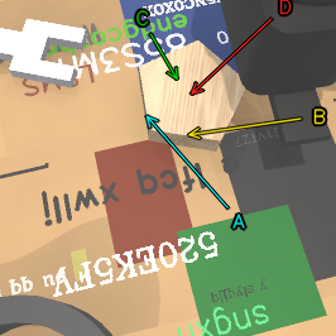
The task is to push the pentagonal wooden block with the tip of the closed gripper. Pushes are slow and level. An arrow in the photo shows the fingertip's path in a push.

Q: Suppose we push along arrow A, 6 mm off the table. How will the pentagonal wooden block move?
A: It slides, and turns clockwise by about 30° (seen from above).
